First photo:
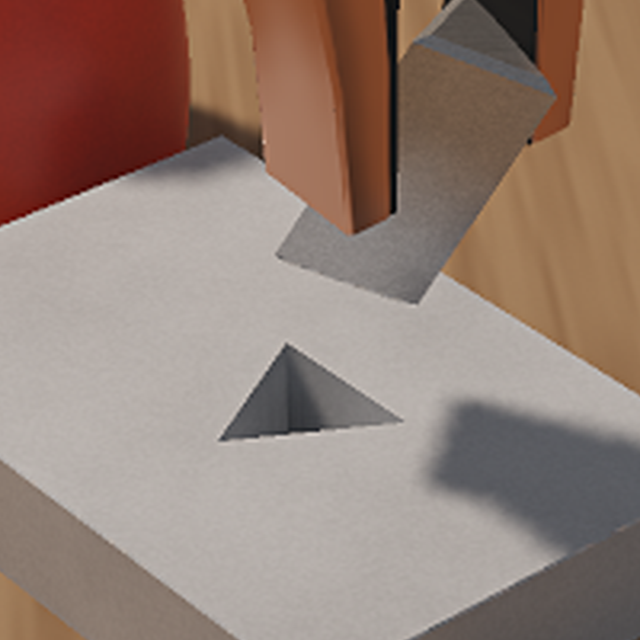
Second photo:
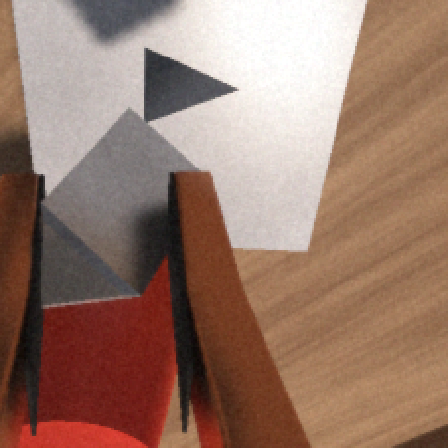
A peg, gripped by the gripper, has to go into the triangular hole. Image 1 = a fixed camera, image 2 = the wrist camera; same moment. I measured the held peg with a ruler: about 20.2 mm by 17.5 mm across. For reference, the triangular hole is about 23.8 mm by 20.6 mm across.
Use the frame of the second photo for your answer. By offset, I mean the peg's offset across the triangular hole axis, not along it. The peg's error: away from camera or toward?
Toward the camera.

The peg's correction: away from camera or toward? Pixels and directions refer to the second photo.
Away from the camera.

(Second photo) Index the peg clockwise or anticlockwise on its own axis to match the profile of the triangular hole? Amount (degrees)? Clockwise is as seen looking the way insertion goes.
1° anticlockwise

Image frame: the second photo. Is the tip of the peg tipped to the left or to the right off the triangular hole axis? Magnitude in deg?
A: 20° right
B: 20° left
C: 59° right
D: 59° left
A

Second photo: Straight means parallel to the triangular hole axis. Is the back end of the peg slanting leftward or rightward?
It slants leftward.

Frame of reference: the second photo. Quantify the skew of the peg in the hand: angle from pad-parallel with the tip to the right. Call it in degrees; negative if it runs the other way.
25

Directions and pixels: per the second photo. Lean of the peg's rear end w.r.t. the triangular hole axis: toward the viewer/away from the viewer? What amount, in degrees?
21° toward
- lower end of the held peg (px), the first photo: (335, 258)
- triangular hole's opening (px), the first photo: (303, 401)
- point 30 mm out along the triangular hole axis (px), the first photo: (301, 197)
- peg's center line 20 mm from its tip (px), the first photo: (414, 138)
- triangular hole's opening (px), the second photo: (175, 87)
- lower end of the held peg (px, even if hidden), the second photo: (155, 158)
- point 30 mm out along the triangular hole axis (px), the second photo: (176, 207)
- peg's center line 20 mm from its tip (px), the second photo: (113, 214)
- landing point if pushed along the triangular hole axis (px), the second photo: (156, 82)
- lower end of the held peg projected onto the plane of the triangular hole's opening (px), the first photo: (336, 394)

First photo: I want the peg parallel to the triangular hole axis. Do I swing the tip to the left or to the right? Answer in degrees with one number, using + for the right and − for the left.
29

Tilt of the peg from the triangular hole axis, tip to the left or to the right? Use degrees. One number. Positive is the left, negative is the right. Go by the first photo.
29
